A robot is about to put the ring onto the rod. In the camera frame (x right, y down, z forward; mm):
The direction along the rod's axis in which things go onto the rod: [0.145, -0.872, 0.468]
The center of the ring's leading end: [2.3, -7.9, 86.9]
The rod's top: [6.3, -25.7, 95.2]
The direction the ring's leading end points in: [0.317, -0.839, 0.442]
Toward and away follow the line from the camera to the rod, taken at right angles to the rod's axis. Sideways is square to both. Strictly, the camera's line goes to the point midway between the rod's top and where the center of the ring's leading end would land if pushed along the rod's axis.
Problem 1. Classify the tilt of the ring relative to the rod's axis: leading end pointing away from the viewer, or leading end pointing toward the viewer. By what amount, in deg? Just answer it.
Toward, 1°

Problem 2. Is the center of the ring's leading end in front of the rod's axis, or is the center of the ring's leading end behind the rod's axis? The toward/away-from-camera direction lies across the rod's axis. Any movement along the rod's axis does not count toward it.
Behind

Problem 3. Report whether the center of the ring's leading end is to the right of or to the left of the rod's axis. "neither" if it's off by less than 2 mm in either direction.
neither

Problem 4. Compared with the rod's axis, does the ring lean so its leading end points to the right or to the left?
Right
